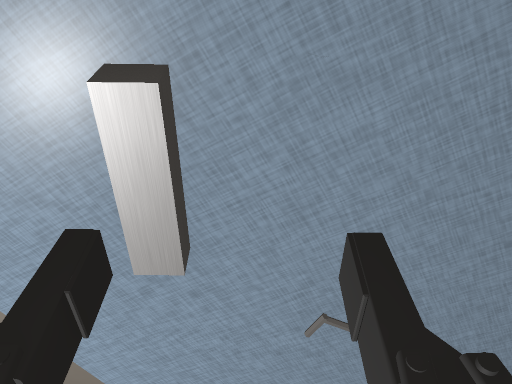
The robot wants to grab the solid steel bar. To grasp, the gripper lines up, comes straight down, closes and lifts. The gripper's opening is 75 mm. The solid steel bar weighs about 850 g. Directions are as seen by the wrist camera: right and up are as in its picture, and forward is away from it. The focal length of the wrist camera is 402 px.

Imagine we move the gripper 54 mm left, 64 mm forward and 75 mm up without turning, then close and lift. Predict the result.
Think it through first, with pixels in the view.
Open fingertips: (44, 76) and (200, 77)
Their height above the table: 17 mm
Way in: clear.
The fingers overlap it by 9 mm from their tips.
Width at the pads: 33 mm
Once gripped, the pads press on it head-on.
Weight: about 850 g
Center of mass: (149, 182), 61 mm horizontally from the middle of where it's gripped
That's more twist than the pads can resist.
Answer: It swings in the fingers, since they grip too far from its center of mass.

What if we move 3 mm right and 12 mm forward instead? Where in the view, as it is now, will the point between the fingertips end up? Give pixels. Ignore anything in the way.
(236, 250)
